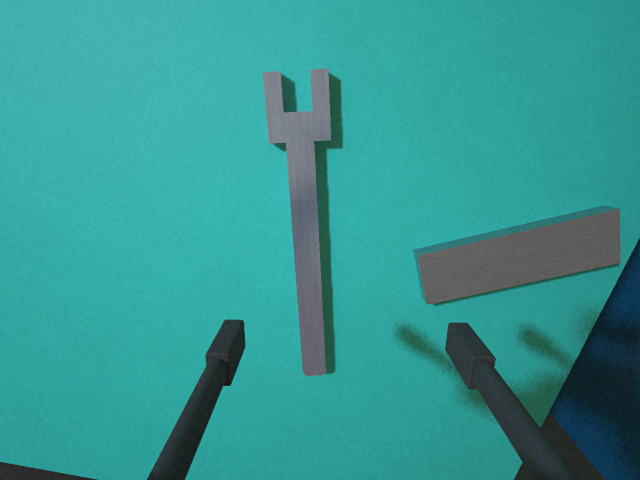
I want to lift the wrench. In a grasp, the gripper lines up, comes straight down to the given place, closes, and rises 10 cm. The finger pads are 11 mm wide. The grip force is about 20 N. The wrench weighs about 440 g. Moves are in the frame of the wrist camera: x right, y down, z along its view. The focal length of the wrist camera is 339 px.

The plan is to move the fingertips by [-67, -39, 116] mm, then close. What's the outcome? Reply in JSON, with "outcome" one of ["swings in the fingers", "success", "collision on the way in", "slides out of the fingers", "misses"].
{"outcome": "collision on the way in"}
